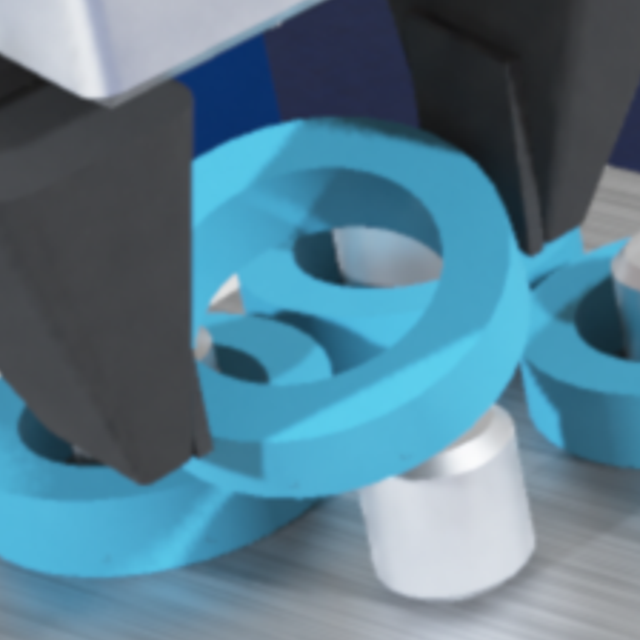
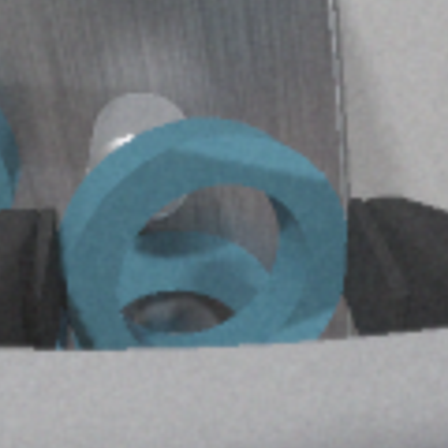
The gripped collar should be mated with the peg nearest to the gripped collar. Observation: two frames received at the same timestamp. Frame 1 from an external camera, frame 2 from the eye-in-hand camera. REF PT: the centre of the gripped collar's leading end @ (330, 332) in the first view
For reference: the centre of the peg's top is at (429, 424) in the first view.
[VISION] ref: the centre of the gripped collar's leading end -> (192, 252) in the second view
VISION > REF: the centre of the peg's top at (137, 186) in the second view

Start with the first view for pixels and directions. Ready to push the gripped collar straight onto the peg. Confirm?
Not yet. Tilt the gripped collar's tail end 6° right and 23° farther from the camera, pivoting on its leading end. Shift the gripped collar 9.0 mm right and 4.4 mm farther from the camera. Then guide it straight on.
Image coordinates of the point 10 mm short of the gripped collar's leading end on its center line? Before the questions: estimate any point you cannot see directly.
(308, 280)
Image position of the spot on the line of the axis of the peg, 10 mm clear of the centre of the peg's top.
(415, 352)
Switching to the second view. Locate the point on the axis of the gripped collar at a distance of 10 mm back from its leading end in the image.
(213, 276)
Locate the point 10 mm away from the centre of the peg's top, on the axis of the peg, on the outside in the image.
(134, 219)
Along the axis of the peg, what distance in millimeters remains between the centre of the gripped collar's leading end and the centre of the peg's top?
17.1 mm
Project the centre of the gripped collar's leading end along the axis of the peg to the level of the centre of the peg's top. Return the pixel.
(191, 193)
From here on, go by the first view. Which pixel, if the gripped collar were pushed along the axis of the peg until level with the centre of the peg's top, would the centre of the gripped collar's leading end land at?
(356, 457)
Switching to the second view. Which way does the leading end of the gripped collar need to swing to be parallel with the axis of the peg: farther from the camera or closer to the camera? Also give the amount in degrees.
16° closer
